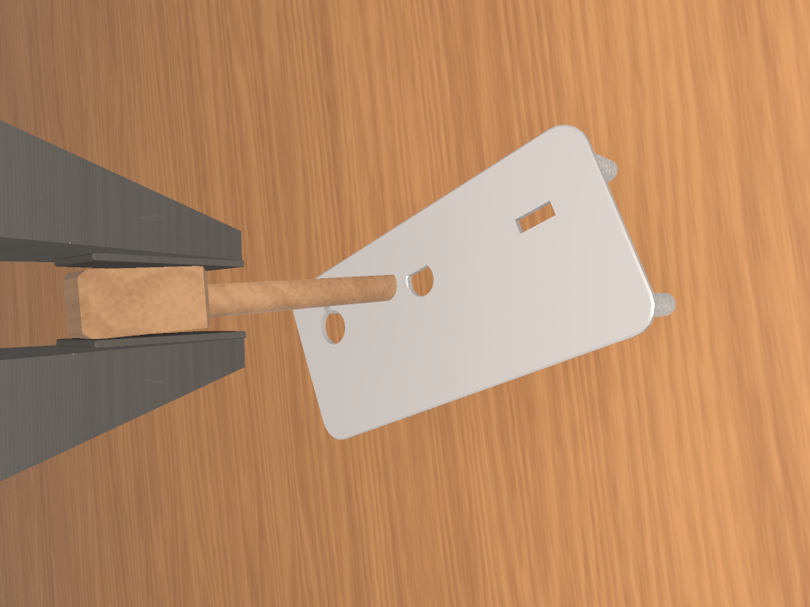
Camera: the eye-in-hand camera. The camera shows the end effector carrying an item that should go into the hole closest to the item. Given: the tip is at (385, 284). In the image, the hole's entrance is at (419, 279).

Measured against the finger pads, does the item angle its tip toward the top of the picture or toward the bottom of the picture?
up
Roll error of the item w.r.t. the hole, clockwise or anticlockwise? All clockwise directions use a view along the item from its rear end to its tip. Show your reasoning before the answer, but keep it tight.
Across its tip, its midline runs from (384, 271) to (386, 297)
Matched to the hole, that would run from (382, 272) to (389, 296)
So it's rolled about 20° clockwise
Answer: clockwise
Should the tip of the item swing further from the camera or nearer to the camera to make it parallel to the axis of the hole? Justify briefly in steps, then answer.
If it were straight, the item would be seen about 41° from end-on
It's seen about 49° from end-on
Its rear end leans 49 - 41 = 8° further from the camera, so its tip points nearer to the camera
Answer: further
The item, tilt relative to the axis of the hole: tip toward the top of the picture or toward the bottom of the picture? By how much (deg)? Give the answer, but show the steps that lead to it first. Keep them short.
Tip at (385, 284)
50 mm back along its center line: (150, 300)
If it were straight, that would be at (168, 283)
The difference has a component of 17.4 px toward the bottom of the picture
At about 6.41 px/mm, that's 17.4 / 6.41 = 2.7 mm
Its rear end leans asin(2.7 / 50) = 3° that way, so its tip points toward the top of the picture
Answer: up, 3°
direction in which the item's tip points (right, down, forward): [0.73, -0.07, 0.68]
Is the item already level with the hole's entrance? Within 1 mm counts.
no
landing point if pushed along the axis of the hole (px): (419, 284)
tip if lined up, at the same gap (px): (385, 279)
